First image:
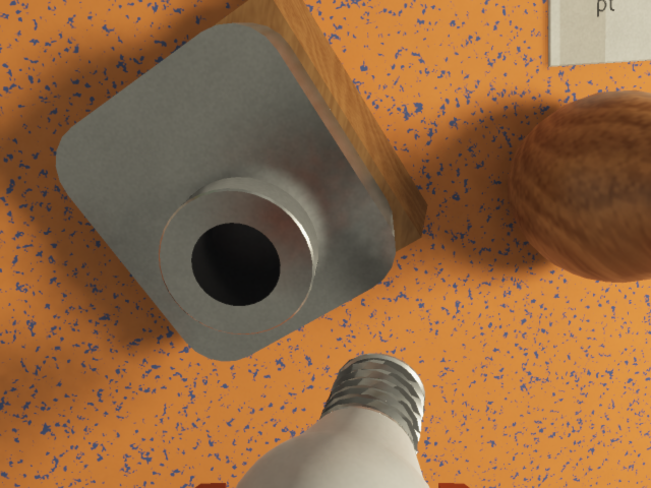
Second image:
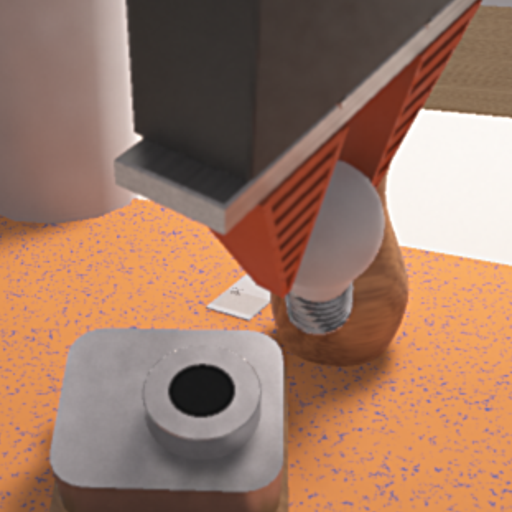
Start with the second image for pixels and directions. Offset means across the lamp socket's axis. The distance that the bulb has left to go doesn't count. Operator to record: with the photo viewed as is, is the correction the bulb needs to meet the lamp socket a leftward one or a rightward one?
Leftward
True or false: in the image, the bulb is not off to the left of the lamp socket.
True
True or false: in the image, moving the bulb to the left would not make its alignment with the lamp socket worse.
True
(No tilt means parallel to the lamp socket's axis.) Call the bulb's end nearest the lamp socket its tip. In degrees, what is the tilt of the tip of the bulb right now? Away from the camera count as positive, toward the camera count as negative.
+10°
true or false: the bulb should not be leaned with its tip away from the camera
true
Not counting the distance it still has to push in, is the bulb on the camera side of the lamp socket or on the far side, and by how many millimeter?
On the far side, 15.5 mm.
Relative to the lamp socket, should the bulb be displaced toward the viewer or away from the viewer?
Toward the viewer
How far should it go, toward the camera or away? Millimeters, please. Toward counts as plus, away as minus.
+15.5 mm
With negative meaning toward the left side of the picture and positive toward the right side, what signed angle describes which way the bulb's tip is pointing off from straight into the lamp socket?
+4°
